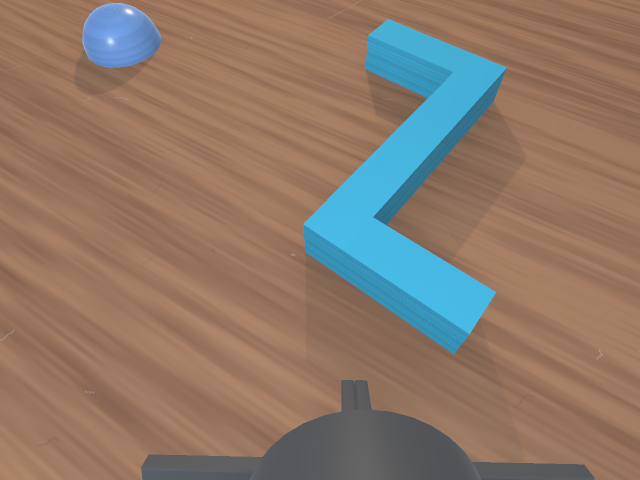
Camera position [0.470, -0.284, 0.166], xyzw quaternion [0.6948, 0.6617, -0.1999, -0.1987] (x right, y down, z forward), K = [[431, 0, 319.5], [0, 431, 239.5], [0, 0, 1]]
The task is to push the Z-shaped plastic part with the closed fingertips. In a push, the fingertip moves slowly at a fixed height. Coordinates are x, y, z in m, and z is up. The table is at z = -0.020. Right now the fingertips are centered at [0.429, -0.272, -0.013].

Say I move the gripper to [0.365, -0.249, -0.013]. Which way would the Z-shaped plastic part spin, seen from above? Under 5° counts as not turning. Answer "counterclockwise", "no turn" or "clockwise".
no turn
